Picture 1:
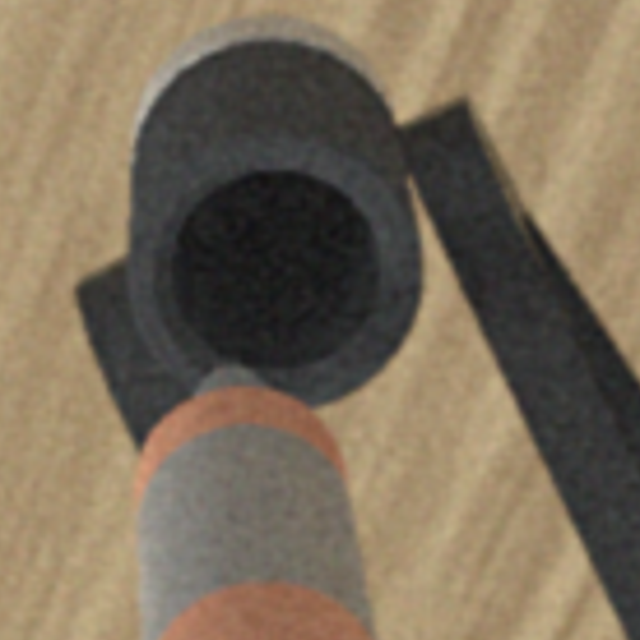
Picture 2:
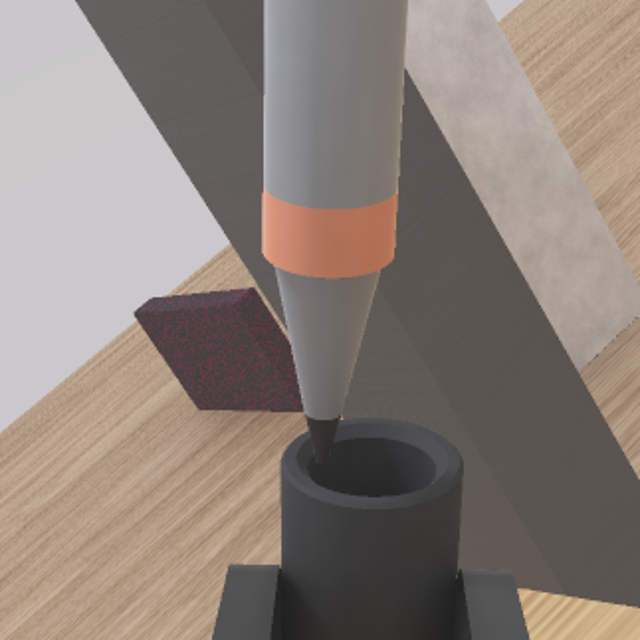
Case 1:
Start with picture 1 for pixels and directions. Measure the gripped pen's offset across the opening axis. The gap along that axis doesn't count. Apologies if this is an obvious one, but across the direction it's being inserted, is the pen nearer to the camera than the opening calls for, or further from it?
further

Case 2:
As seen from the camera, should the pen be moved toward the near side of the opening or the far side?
near

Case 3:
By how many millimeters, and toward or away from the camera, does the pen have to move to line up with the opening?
4.6 mm toward the camera.

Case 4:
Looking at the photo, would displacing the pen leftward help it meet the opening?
No
